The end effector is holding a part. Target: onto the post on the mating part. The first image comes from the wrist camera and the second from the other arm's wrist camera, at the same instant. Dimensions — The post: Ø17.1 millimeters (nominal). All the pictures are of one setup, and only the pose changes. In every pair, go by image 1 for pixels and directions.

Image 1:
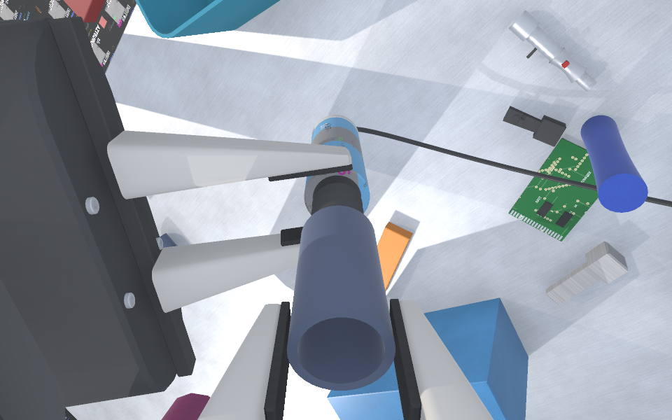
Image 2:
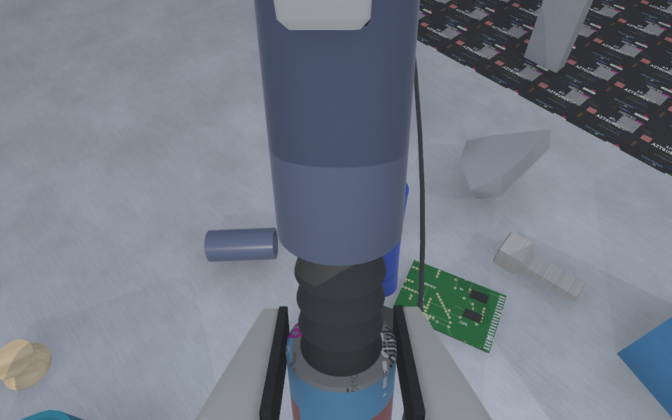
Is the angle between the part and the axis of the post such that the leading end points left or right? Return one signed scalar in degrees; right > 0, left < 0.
0.0

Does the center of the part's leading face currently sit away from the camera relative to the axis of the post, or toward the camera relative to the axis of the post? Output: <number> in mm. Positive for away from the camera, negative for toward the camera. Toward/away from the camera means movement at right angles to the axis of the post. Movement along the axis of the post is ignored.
0.0

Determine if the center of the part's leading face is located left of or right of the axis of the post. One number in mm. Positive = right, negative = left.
0.0
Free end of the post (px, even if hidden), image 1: (338, 233)
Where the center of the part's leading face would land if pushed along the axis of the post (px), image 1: (338, 233)
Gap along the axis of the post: 2.7 mm

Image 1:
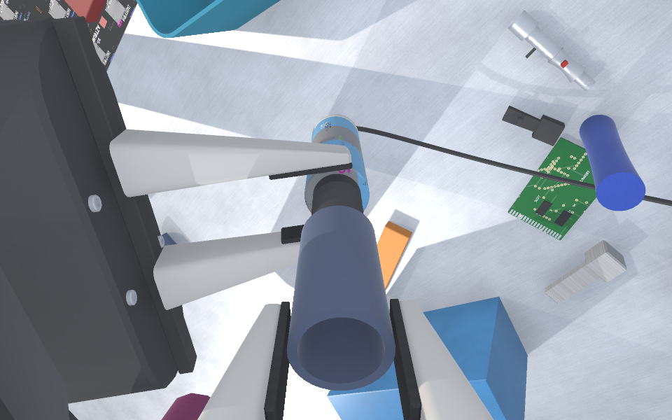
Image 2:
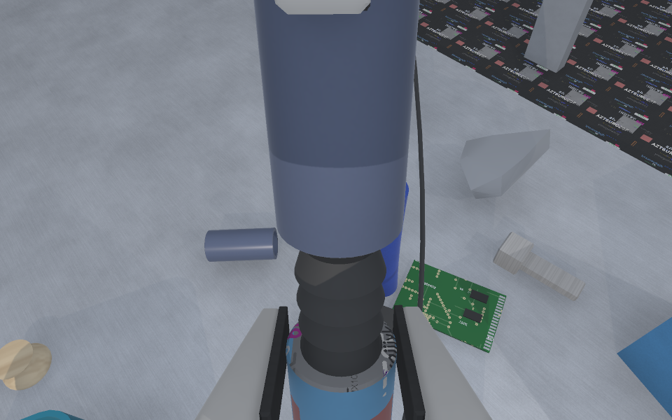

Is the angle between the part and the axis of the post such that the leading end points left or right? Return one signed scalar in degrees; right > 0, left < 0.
0.0

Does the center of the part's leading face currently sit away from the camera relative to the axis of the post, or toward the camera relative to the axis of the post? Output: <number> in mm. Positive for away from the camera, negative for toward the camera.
0.0

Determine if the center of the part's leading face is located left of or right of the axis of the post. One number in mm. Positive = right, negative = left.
0.0
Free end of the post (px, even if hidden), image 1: (337, 231)
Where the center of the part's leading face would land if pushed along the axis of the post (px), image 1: (337, 231)
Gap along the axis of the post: 4.2 mm

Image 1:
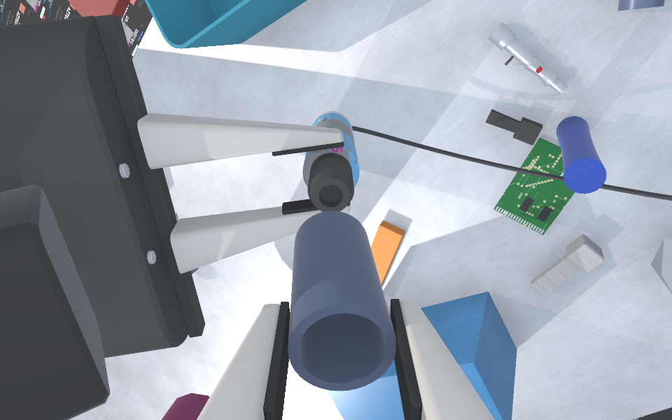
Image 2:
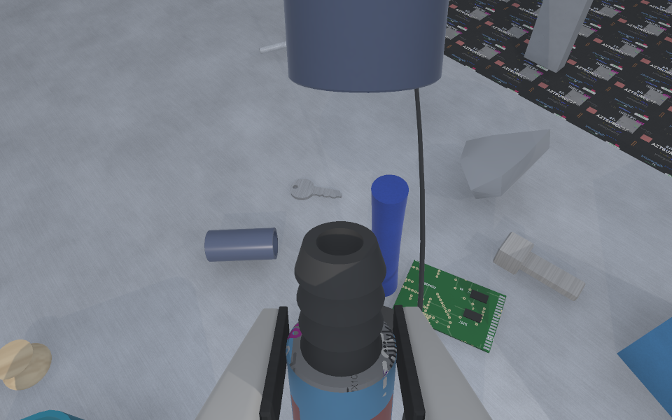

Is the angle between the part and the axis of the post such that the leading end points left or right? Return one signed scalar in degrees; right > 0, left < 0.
-2.9

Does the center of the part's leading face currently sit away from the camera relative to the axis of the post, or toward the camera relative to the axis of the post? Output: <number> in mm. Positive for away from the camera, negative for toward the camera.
+3.8

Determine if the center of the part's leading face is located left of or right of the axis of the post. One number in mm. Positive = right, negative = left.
+0.3
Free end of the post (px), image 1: (330, 196)
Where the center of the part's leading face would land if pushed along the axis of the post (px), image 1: (331, 206)
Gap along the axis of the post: 29.0 mm
